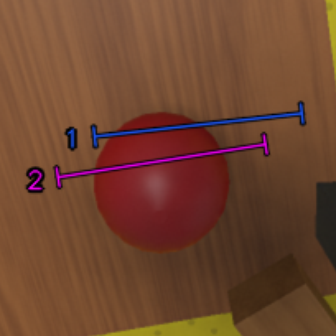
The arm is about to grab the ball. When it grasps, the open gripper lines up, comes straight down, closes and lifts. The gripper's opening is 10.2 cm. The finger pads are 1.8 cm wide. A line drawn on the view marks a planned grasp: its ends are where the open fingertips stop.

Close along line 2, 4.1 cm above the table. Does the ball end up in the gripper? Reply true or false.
true
